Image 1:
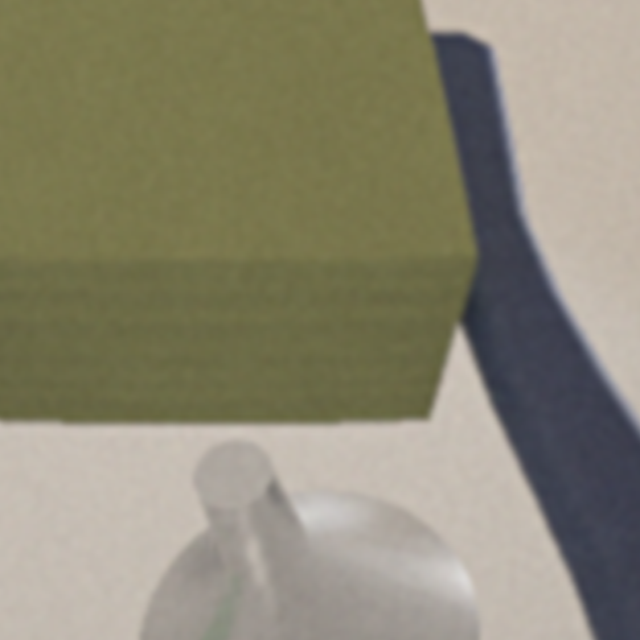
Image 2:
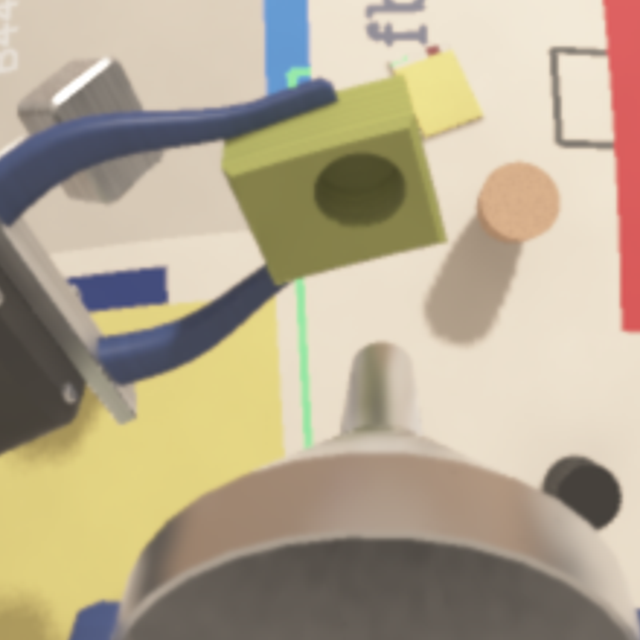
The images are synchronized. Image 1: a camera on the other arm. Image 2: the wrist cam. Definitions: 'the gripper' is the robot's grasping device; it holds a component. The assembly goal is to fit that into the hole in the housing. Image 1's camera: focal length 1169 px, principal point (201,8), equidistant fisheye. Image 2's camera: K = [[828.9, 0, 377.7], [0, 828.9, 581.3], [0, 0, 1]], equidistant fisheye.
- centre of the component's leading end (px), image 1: (232,473)
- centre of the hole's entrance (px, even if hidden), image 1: (234,187)
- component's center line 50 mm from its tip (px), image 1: (296,617)
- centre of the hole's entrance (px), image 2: (360,191)
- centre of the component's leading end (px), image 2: (382,368)
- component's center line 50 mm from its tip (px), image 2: (378,593)
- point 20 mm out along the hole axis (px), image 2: (366,245)
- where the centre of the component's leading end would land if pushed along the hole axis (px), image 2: (360,187)
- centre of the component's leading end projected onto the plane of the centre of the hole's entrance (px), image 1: (245,185)
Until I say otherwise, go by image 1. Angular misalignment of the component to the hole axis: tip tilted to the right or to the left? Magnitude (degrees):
left, 13°
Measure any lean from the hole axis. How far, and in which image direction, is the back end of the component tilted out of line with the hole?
13° to the right
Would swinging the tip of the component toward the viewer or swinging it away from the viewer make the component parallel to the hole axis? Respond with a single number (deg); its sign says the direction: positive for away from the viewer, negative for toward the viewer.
-1
